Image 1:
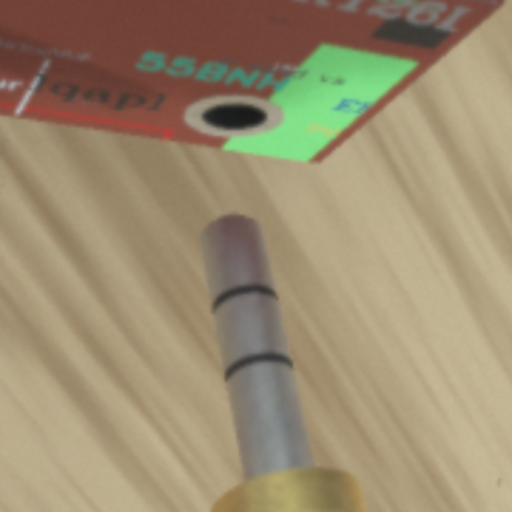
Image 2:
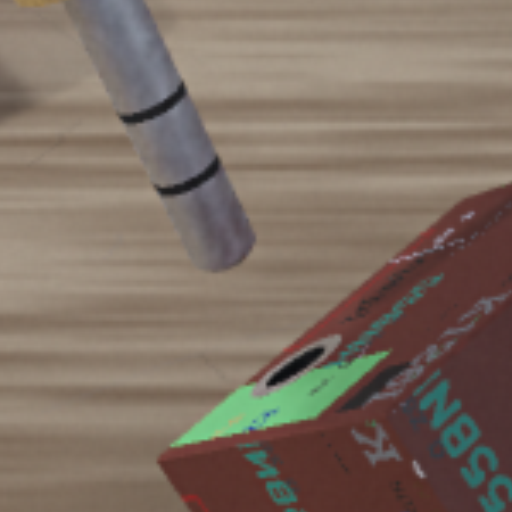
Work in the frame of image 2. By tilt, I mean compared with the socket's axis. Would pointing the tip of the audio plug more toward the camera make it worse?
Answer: No

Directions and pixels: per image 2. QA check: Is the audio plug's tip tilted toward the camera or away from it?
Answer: The tip is tilted 17.2° away from the camera.

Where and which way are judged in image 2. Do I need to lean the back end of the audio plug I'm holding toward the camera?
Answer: No.

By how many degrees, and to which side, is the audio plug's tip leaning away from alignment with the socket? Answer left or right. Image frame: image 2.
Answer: 6.6 degrees, left

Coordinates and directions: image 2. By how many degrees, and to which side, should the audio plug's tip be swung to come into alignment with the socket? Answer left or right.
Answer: 6.6 degrees, right

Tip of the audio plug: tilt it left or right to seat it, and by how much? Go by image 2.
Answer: Right by 6.6°
